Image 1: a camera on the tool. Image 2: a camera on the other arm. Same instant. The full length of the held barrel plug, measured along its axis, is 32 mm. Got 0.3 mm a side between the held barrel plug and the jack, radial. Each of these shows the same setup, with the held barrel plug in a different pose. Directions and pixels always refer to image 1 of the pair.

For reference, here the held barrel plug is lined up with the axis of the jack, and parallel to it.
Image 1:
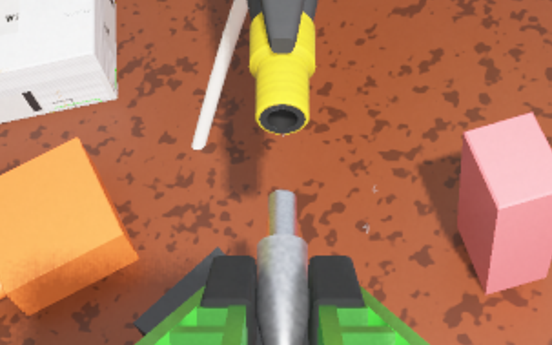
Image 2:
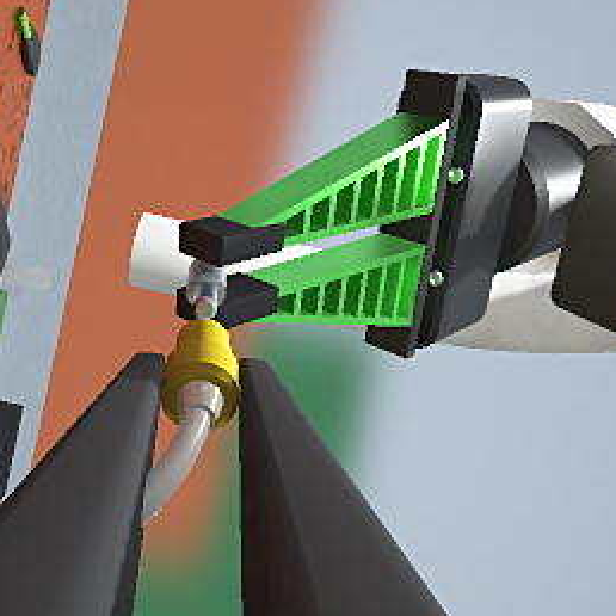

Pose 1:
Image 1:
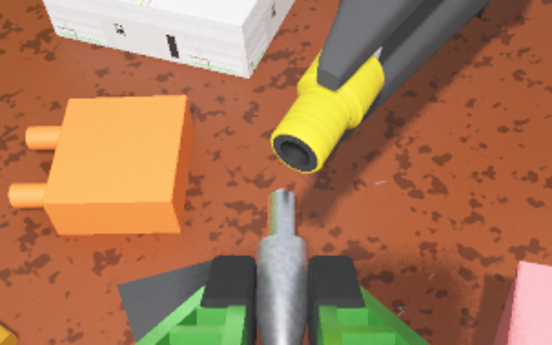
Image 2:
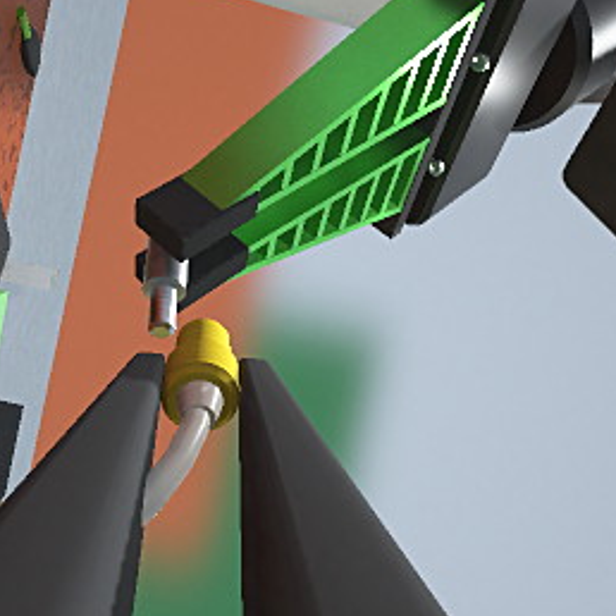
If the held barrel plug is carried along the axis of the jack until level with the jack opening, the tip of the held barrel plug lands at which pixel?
(291,180)
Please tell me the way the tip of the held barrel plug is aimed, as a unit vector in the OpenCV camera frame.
[0.00, -0.90, 0.43]

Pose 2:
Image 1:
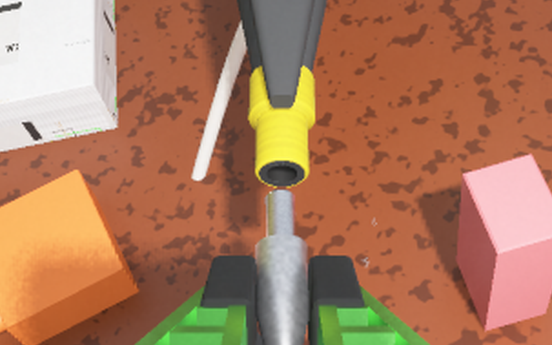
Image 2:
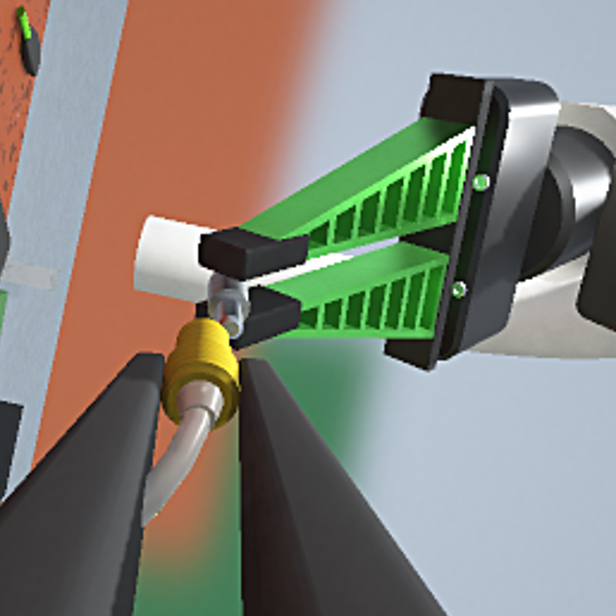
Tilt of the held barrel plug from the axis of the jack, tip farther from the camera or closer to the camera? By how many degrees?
1° closer
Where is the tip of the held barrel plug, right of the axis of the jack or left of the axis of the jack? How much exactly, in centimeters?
0.03 cm left
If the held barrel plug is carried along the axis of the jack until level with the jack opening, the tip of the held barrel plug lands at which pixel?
(280,157)
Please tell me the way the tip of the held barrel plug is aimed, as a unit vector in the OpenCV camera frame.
[-0.02, -0.91, 0.42]

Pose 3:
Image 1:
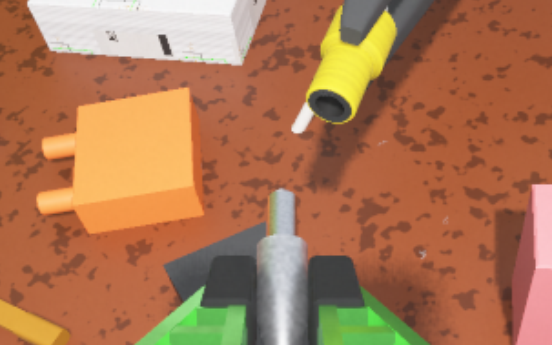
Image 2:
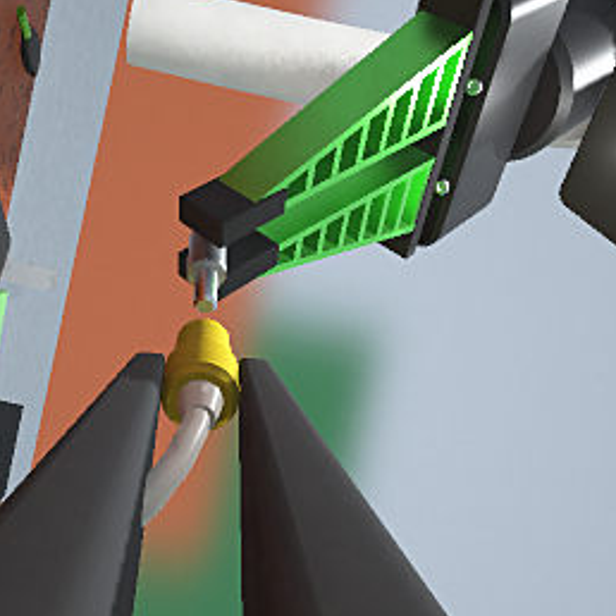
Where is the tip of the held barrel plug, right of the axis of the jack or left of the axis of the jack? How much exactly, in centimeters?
0.14 cm left
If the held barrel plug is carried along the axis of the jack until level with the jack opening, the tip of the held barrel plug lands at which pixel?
(323,104)
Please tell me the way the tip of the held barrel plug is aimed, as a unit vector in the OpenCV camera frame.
[0.00, -0.90, 0.43]

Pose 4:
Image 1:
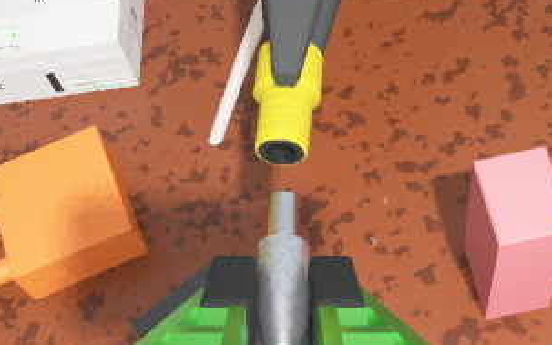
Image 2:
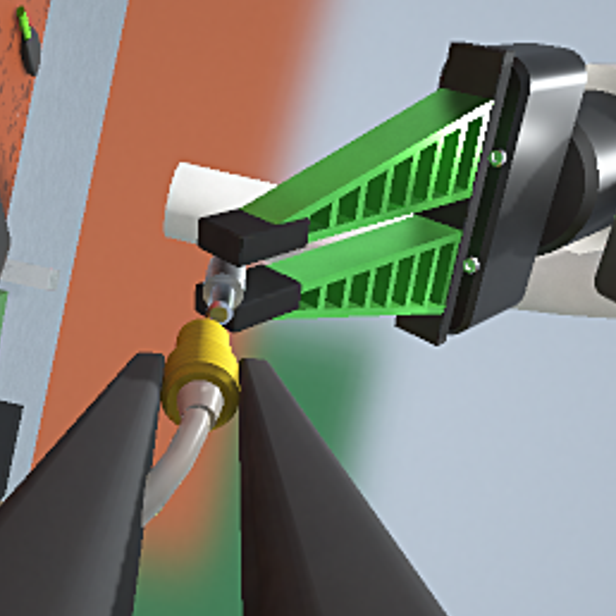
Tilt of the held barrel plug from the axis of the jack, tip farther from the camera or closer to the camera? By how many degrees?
4° farther
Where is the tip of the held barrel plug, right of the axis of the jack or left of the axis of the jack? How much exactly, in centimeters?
0.13 cm right
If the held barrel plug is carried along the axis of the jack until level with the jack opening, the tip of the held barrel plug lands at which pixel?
(288,144)
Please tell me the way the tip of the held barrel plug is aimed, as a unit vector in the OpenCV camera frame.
[0.01, -0.89, 0.45]

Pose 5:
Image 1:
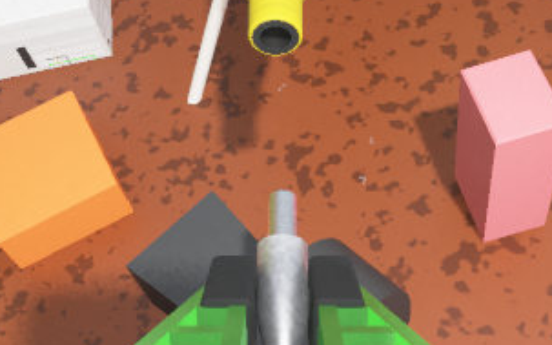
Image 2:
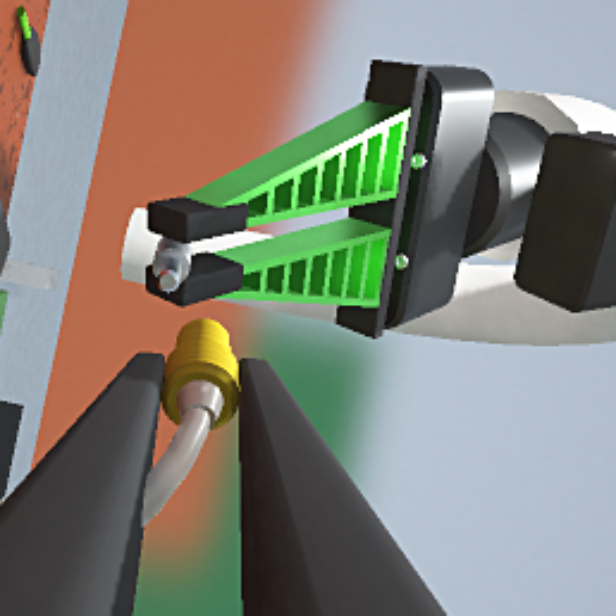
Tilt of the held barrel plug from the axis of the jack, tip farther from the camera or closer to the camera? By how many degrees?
0°
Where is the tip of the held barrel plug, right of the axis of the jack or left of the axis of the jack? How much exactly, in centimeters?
0.14 cm right
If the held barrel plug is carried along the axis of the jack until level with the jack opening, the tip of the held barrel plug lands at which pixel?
(282,69)
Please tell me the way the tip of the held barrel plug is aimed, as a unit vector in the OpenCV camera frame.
[0.00, -0.90, 0.43]
